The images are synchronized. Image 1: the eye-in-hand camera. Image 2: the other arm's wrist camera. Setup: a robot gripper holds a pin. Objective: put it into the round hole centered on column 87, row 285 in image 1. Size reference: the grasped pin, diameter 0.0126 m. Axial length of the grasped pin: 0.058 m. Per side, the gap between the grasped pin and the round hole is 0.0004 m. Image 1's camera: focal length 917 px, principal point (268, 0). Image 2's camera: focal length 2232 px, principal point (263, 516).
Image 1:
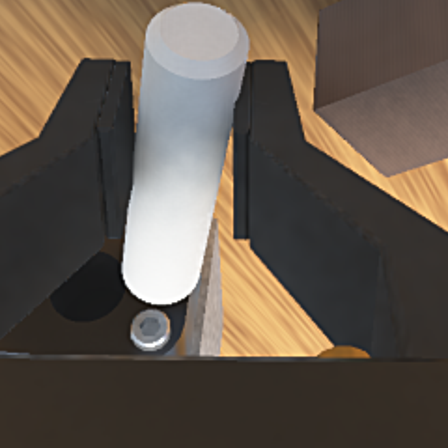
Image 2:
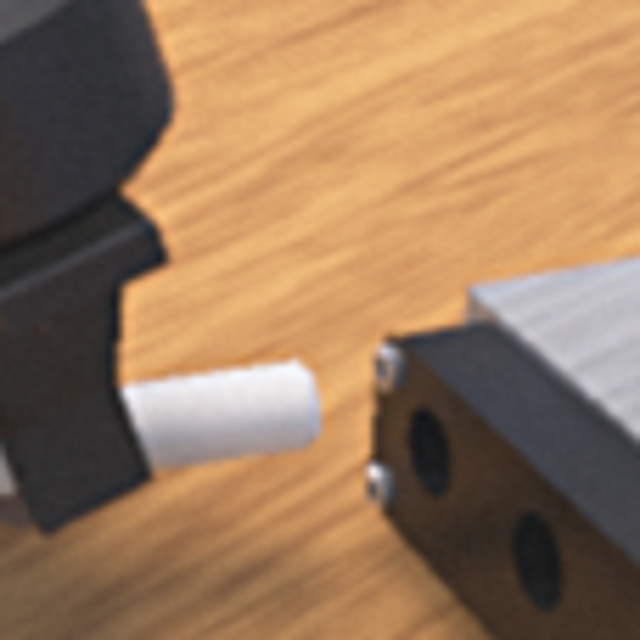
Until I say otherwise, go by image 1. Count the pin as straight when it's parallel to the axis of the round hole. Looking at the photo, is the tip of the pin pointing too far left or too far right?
It's pointing too far left.
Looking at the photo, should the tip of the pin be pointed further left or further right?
It should be pointed further right.
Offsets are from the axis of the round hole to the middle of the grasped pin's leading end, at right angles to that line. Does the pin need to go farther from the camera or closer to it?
Farther from the camera, by 7.8 mm.
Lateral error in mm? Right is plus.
12.2 mm
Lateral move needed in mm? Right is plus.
-12.2 mm
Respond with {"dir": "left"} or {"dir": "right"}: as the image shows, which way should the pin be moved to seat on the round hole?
{"dir": "left"}
